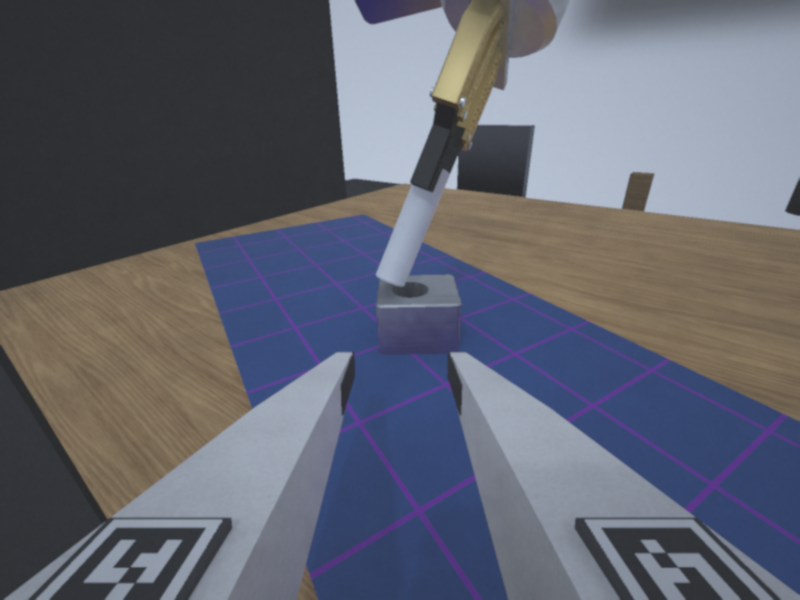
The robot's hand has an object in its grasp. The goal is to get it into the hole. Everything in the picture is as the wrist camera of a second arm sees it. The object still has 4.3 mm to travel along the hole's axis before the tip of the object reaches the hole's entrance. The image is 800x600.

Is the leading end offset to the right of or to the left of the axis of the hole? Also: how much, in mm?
12.8 mm left
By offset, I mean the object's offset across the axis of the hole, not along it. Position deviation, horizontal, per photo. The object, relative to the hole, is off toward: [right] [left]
Left
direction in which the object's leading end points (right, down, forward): [-0.38, 0.91, 0.15]
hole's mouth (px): (410, 289)
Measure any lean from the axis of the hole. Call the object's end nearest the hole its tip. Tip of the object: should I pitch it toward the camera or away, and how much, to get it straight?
Away, 18°
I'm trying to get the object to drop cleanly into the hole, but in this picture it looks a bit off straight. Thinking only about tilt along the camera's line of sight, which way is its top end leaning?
Away from the camera
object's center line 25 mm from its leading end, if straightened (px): (387, 242)
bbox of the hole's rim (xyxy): [392, 281, 428, 297]
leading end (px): (389, 281)
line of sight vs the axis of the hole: 64°
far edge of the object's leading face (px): (388, 279)
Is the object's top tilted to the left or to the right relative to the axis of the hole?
right
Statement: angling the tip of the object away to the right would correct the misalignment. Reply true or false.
true
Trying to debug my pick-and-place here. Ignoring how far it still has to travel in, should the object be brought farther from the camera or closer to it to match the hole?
Closer
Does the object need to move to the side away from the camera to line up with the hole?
No
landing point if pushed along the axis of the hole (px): (389, 287)
